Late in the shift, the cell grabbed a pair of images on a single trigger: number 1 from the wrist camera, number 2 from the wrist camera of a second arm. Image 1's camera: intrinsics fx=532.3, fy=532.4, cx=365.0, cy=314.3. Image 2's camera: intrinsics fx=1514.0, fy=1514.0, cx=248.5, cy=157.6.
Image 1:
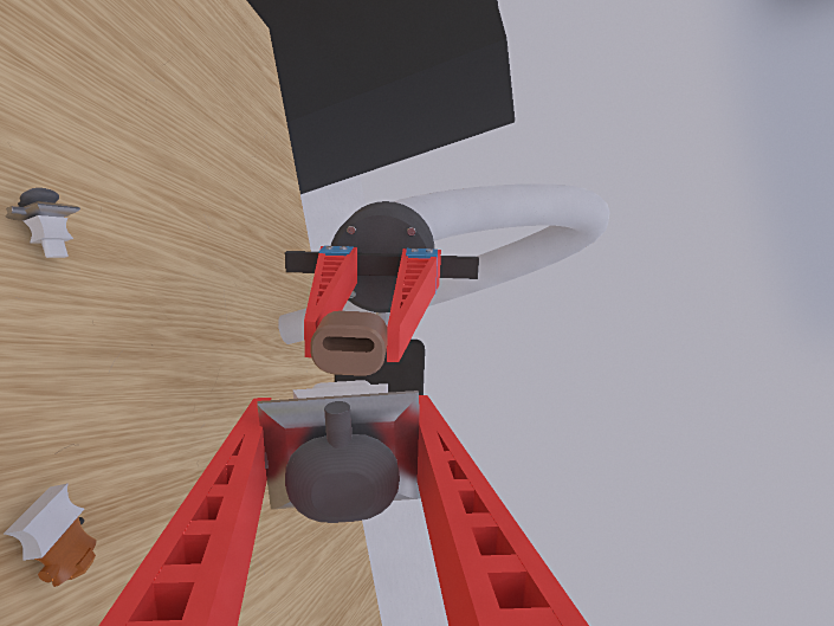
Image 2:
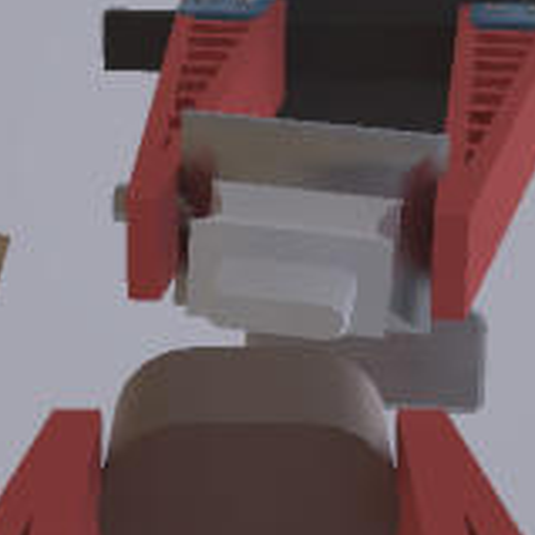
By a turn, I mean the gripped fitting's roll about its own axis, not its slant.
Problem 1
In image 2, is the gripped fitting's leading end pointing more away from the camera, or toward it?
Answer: Toward
